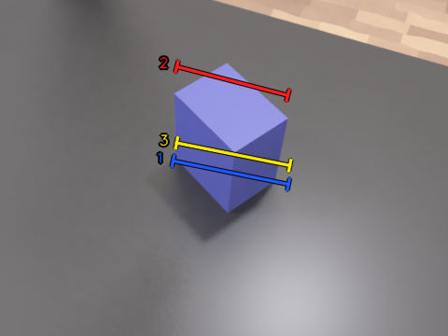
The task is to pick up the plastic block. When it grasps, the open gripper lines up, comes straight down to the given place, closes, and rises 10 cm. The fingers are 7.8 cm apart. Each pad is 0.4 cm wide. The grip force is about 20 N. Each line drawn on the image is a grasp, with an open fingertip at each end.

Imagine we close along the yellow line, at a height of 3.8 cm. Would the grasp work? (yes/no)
no
